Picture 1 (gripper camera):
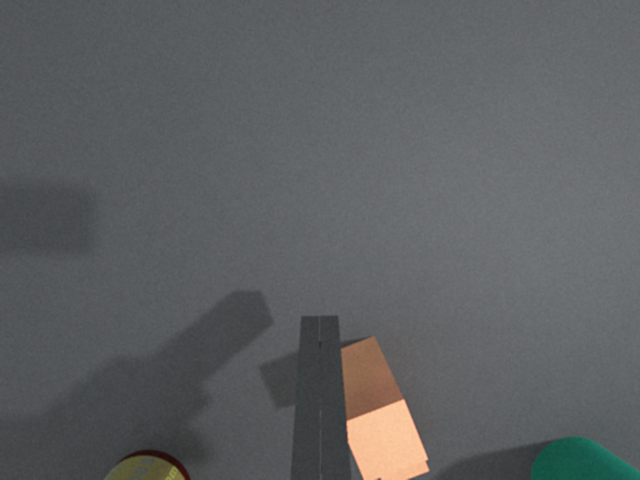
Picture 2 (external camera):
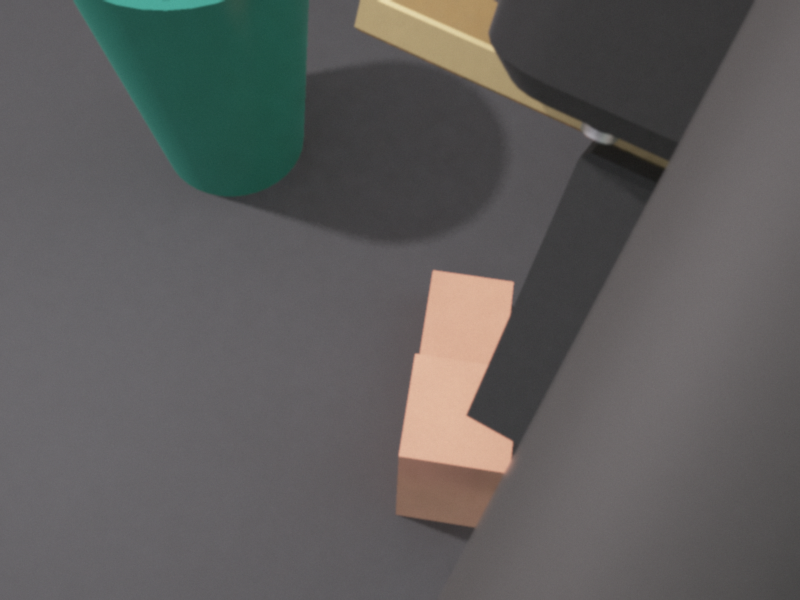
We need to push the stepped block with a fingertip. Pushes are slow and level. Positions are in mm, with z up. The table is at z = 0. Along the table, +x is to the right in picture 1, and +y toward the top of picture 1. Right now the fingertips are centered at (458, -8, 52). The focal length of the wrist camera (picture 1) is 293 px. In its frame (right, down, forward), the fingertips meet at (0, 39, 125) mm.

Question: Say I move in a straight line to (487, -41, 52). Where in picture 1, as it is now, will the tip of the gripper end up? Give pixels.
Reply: (386, 404)

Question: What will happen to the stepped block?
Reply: It slides, and turns clockwise by about 10° (seen from above).

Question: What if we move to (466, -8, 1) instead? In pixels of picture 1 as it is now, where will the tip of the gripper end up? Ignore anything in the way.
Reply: (332, 298)

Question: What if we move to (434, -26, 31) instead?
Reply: (271, 351)
